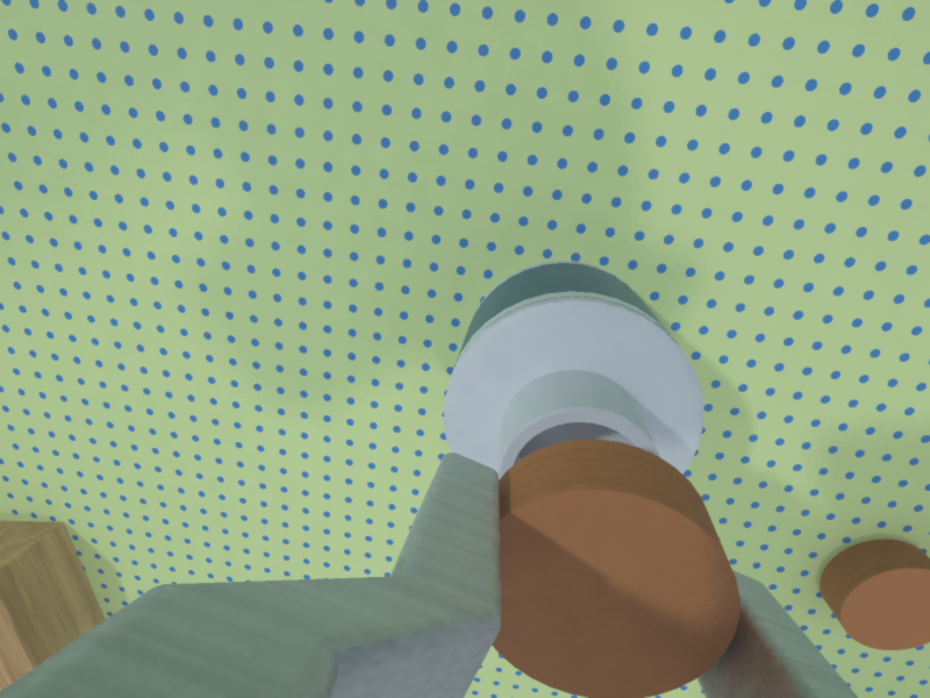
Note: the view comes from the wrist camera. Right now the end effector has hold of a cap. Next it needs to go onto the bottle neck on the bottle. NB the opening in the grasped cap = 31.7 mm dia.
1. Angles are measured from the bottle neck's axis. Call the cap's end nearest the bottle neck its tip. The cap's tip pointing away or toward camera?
away
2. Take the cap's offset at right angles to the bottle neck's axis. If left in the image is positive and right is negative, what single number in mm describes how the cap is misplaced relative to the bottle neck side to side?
-0.9 mm
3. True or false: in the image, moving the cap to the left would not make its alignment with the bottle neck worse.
True
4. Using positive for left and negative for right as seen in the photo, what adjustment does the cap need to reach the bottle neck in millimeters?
+0.9 mm
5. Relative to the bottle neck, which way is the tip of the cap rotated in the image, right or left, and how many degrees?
Right, 4 degrees
